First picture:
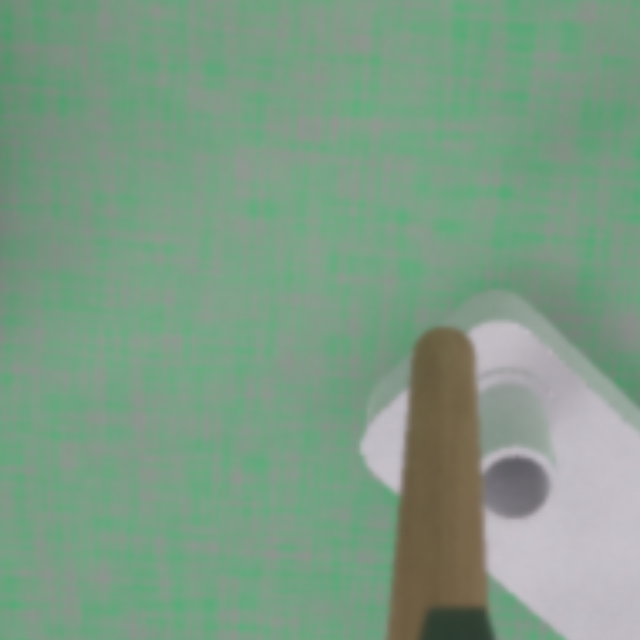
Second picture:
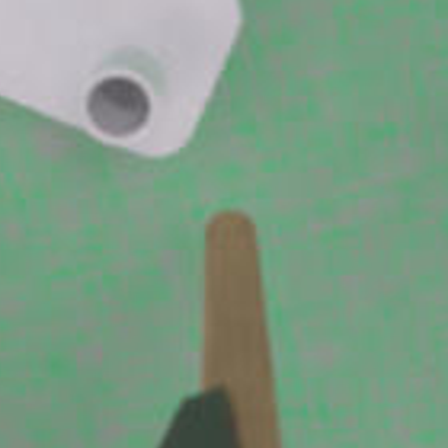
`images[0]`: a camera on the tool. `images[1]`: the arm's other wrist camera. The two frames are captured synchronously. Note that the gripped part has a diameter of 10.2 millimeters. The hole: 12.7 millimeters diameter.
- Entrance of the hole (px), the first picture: [514, 487]
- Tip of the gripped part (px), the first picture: [443, 355]
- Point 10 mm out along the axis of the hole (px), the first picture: [518, 523]
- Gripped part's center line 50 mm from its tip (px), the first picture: [440, 566]
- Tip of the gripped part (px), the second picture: [230, 234]
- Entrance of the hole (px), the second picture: [118, 107]
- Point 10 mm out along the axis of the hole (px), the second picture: [112, 120]
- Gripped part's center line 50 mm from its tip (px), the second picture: [236, 371]
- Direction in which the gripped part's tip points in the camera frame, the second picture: [0.01, -0.24, 0.97]
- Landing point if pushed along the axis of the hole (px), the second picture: [229, 217]
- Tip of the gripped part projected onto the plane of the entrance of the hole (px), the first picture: [444, 331]
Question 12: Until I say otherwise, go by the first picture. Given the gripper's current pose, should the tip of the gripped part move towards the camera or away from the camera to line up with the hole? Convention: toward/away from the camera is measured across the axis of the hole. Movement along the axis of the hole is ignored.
Away
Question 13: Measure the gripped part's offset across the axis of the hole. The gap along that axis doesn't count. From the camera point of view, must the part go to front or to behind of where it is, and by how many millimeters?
To behind, 30.7 mm
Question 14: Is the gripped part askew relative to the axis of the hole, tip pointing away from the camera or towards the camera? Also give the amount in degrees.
0°
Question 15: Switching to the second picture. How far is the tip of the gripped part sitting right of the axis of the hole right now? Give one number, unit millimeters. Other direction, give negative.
25.6
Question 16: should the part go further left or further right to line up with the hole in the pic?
further left
